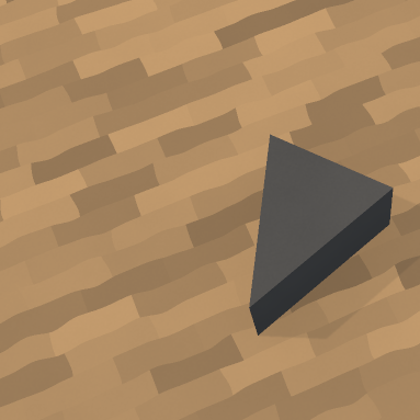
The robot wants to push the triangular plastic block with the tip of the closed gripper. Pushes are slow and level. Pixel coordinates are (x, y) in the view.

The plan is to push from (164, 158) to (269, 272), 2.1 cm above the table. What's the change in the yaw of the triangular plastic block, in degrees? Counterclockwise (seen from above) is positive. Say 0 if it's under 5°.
33
